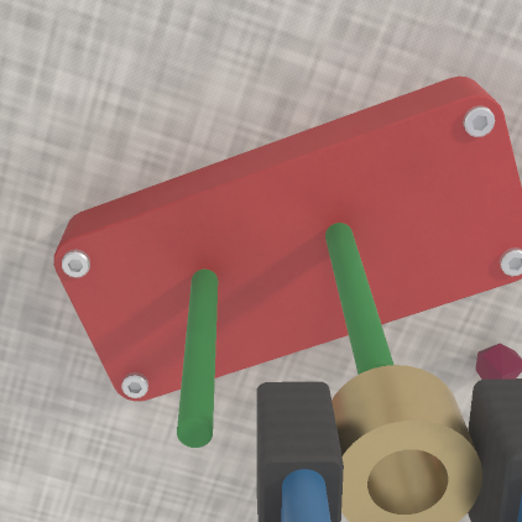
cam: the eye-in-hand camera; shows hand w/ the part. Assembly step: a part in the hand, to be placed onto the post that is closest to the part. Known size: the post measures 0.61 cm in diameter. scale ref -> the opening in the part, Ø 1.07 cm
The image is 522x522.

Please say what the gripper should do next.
It's lined up and straight, so slide it straight on.
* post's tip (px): (378, 377)
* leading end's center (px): (391, 422)
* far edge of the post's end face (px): (381, 390)
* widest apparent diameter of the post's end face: 32 px
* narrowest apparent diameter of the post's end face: 27 px
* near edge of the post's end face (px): (374, 364)
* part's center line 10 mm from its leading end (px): (402, 462)
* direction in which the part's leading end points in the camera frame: [0.01, -0.45, 0.89]
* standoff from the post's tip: 15 mm
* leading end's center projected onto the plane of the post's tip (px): (377, 370)
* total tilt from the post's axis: 0°
